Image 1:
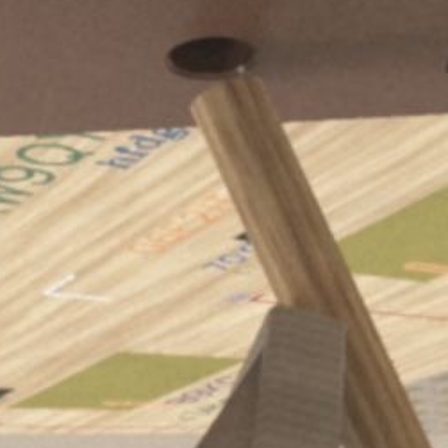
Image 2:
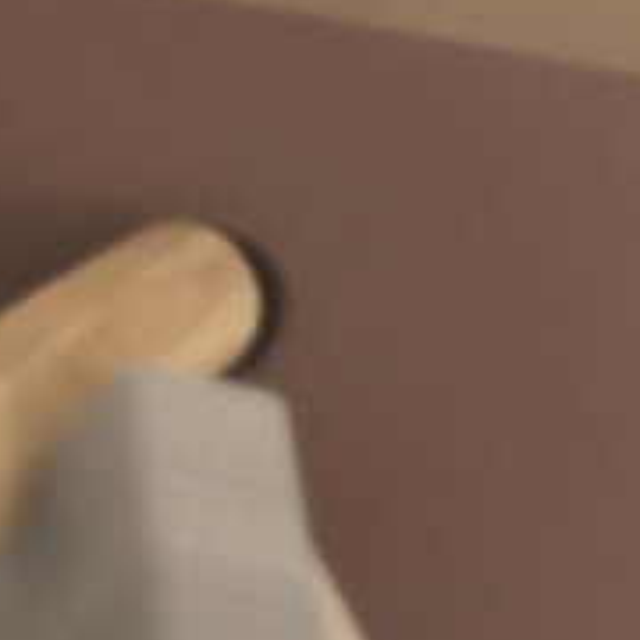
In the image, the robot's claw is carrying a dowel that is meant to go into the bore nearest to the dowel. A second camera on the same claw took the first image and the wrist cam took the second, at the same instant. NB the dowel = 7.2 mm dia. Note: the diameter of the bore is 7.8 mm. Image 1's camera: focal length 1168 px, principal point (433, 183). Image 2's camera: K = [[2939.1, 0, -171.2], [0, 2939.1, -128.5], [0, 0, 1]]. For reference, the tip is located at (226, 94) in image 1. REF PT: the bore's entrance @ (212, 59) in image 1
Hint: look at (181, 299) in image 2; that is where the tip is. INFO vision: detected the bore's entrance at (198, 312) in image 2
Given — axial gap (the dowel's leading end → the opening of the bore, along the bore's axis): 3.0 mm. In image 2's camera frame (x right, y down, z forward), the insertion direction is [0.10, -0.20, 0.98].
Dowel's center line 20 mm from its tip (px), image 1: (312, 283)
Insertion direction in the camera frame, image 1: [-0.14, -0.93, 0.35]
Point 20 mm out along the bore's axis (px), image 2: (209, 481)
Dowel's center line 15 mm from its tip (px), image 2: (78, 371)
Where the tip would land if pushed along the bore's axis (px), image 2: (180, 277)
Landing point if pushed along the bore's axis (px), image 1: (223, 66)
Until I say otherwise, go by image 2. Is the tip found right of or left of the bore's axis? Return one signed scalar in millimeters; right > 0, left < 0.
-0.7
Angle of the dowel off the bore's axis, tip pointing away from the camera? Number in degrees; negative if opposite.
8
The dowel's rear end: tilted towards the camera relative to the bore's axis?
Yes
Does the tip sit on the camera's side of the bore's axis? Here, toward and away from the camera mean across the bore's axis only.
Yes
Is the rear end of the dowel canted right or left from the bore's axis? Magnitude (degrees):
17° left
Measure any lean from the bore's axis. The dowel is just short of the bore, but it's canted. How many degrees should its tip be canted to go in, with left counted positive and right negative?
+17°
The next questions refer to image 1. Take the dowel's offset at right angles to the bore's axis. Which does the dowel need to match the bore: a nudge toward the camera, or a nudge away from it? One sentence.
It needs a nudge toward the camera.
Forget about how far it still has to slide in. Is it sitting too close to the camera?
No
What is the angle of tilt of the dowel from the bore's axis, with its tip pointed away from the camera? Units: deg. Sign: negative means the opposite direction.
-5
